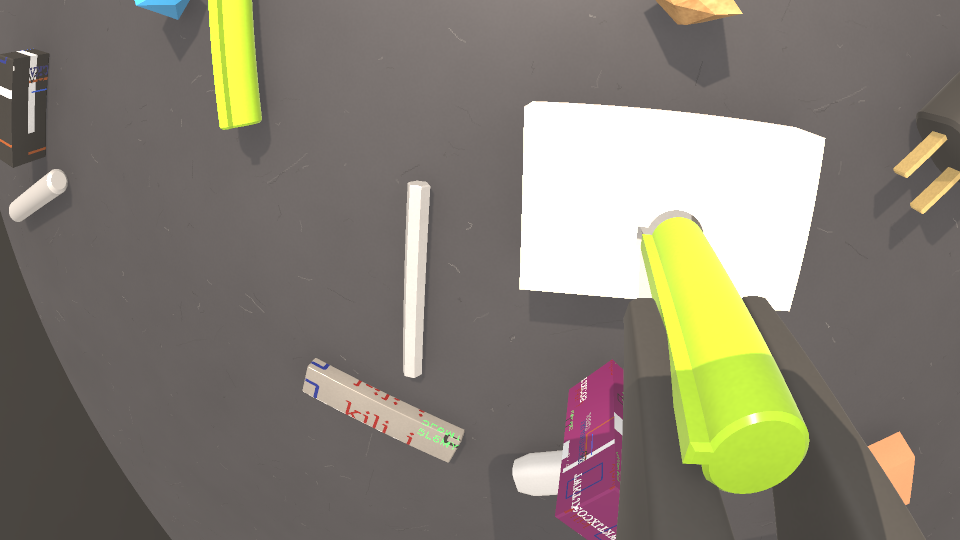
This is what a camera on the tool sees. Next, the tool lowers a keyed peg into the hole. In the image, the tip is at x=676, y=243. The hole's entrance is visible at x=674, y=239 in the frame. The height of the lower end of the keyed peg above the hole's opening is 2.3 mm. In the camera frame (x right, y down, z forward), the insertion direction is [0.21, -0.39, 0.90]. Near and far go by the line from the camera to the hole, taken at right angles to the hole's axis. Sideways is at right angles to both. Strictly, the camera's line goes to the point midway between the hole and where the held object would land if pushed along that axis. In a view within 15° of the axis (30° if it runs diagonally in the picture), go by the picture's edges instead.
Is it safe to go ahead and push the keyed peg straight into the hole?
Yes. It's lined up and straight, so push it straight in.

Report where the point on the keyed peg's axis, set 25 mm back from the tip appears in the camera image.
x=695, y=287

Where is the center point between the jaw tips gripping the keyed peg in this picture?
x=696, y=304

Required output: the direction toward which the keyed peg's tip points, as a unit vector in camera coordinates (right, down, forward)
[0.21, -0.39, 0.89]

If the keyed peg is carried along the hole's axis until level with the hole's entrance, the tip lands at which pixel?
x=675, y=239
